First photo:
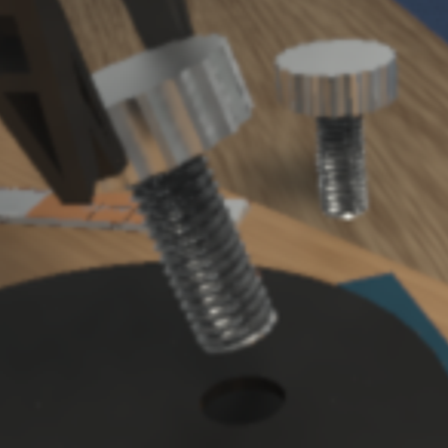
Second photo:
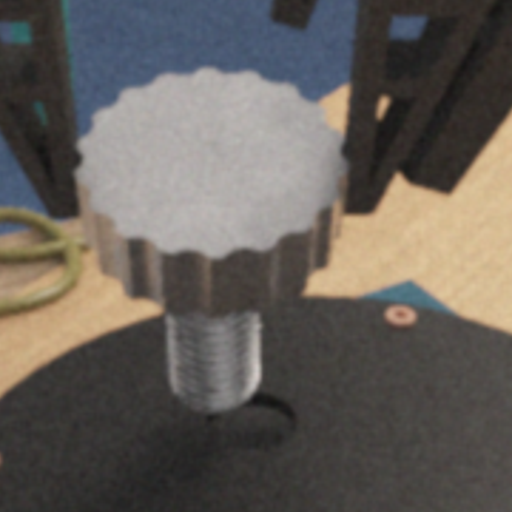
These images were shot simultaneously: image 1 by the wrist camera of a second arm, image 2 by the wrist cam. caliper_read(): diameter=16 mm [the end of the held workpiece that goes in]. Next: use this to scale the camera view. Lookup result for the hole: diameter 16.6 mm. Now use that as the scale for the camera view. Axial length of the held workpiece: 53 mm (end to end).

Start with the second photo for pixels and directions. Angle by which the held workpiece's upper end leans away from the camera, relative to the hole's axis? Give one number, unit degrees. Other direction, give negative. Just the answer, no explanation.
-17

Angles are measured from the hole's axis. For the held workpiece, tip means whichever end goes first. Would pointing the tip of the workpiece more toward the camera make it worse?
No

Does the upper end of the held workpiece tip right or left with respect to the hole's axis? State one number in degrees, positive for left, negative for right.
0

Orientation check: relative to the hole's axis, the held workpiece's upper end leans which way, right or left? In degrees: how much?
0°

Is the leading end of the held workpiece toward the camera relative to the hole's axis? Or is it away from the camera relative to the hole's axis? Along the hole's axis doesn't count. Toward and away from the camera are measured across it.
Toward

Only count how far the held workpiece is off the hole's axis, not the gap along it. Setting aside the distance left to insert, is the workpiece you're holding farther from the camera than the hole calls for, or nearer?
Nearer

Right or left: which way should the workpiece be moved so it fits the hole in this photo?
right

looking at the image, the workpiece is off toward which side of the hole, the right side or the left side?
the left side
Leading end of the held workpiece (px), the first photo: (239, 332)
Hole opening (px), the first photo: (242, 399)
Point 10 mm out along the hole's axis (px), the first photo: (237, 355)
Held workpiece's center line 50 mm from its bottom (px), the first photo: (130, 94)
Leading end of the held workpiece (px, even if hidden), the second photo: (214, 377)
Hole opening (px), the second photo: (252, 420)
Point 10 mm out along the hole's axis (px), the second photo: (252, 376)
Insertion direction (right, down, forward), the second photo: [0.01, 0.84, 0.55]
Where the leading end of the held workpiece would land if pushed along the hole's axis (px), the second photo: (214, 425)
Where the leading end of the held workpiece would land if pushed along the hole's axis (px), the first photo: (244, 379)

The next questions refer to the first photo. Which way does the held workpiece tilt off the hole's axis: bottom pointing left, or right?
Right

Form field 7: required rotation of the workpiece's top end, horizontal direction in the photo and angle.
Right, 16°

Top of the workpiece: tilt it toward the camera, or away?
Toward

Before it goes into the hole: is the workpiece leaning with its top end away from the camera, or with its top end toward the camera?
away
